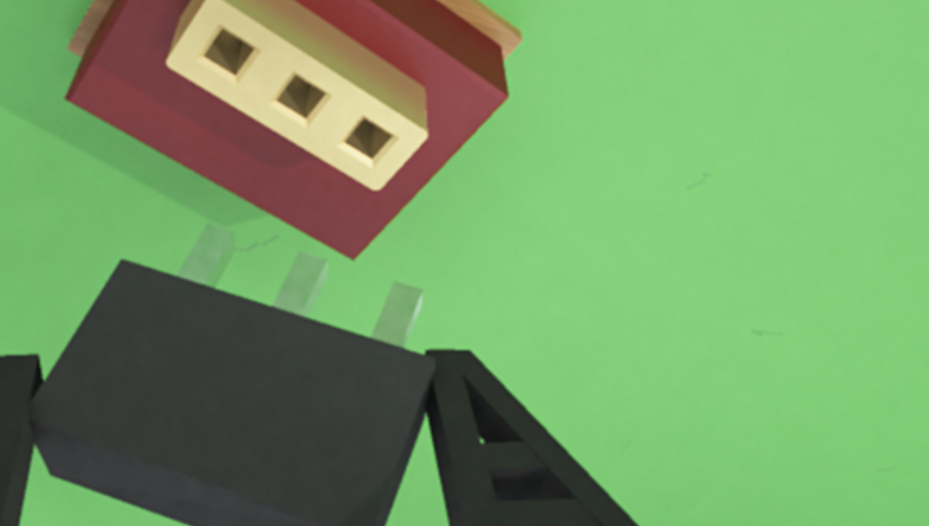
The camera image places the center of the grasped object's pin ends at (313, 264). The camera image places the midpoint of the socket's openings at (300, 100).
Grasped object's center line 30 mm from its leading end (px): (209, 476)
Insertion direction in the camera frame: [0.03, -0.70, 0.71]
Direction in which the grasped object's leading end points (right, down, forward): [0.34, -0.77, 0.53]
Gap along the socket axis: 34 mm
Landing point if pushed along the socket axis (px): (325, 111)
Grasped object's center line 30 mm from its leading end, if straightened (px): (296, 462)
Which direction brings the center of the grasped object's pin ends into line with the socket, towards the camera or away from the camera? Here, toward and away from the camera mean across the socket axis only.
Towards
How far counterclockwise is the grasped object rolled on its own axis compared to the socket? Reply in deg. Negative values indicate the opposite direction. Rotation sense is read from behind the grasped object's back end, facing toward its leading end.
+31
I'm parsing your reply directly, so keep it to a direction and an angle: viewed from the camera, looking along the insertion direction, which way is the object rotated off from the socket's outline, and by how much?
counterclockwise 31°
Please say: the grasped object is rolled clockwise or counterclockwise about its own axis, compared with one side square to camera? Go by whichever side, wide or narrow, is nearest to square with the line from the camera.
Counterclockwise
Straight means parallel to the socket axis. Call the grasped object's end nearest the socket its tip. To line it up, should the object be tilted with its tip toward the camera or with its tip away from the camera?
Tilt it 13° with its tip away from the camera.
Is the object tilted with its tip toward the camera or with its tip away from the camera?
It's tilted 13° with its tip toward the camera.
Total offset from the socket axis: 4 mm
